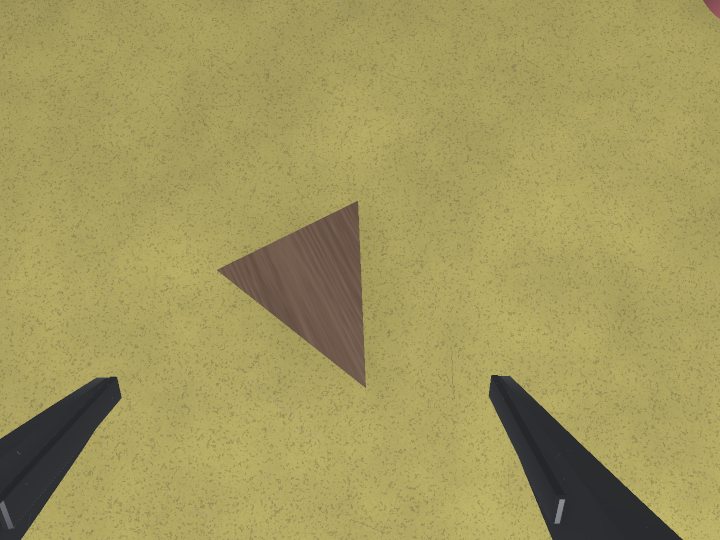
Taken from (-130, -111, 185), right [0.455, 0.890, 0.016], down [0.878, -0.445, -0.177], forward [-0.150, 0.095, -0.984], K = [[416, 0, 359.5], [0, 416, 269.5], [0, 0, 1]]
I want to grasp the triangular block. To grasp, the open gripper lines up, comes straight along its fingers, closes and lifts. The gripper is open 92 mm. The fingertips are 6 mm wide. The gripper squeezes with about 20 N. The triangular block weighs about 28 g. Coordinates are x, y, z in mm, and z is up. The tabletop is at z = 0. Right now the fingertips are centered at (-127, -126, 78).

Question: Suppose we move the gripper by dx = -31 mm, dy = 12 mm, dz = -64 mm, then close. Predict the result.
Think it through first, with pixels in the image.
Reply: Open fingertips: (206, 288) and (428, 288)
Their height above the table: 14 mm
Way in: clear.
The fingers overlap it by 10 mm from their tips.
Width at the pads: 46 mm
Once gripped, the pads press on it about 25° from head-on.
Weight: about 28 g
Center of mass: (315, 287)
The pads can hold that.
Answer: It's held firmly, and lifts cleanly.

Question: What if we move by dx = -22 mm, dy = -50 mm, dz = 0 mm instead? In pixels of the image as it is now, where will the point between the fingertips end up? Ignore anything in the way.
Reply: (85, 397)

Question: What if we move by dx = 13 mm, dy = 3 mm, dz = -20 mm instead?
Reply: (343, 415)
